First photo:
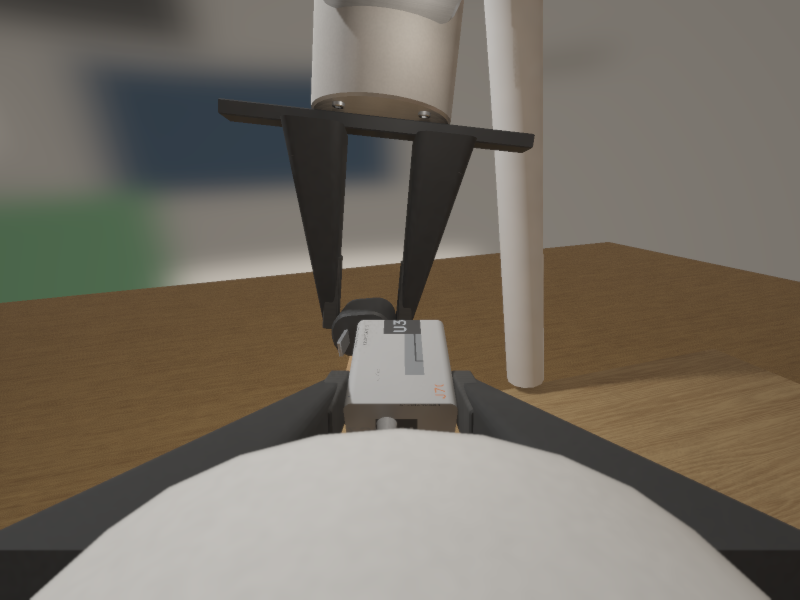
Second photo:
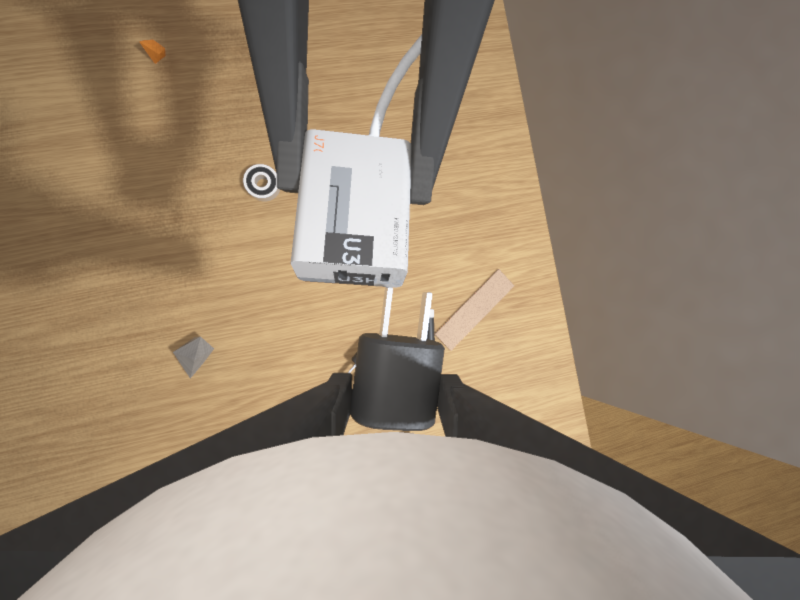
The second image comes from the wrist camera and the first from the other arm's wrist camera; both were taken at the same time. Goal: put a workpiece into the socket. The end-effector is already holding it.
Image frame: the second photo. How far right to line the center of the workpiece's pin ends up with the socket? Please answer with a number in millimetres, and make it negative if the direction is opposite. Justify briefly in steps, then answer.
Leading end at (408, 289), socket at (364, 276)
Gap along the axis ≈ 1.3 mm
Pushed straight in, it lands at (408, 285)
Its miss has a component of 44.7 px right
Scale that way ≈ 3.21 px/mm
Offset = 44.7 / 3.21 = 13.9 mm
Answer: -13.9
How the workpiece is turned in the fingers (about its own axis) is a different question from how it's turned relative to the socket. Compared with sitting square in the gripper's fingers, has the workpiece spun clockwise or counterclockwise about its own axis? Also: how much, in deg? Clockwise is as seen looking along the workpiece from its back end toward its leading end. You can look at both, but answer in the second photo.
Clockwise, 11°
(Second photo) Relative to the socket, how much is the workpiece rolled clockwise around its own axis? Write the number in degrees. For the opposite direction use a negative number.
6
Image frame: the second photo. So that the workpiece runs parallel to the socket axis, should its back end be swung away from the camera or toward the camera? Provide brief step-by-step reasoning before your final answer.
If it were straight, the workpiece would be seen about 73° from end-on
It's seen about 89° from end-on
Its back end leans 89 - 73 = 16° away from the camera, so its leading end points toward the camera
Answer: Toward
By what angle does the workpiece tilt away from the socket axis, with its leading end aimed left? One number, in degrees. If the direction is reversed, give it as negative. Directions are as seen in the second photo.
-4
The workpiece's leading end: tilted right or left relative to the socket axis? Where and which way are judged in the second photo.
Right
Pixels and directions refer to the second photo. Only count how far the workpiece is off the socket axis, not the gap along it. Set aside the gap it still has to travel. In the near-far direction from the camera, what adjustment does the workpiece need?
Move it nearer the camera.
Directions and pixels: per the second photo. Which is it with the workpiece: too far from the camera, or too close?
Too far from the camera, 7.3 mm.
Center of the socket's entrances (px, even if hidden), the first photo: (390, 338)
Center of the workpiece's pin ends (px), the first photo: (355, 348)
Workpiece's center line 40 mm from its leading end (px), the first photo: (368, 318)
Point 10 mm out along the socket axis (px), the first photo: (390, 323)
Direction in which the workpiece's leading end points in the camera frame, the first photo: [-0.06, 0.29, -0.95]
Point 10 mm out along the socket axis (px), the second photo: (362, 308)
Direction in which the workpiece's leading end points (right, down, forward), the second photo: [0.12, -0.99, -0.04]
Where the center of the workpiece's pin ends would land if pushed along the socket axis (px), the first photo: (354, 350)
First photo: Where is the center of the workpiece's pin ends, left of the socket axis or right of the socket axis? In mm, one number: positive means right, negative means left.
-13.5
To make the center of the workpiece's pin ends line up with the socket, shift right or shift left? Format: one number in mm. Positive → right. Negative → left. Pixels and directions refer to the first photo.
13.5
